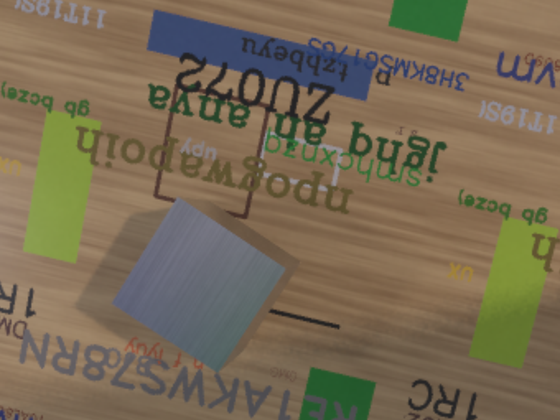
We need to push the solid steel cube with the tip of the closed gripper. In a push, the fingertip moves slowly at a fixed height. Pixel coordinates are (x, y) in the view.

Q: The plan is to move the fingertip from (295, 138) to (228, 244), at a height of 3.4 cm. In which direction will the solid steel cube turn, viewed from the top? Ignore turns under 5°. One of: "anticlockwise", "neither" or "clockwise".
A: neither
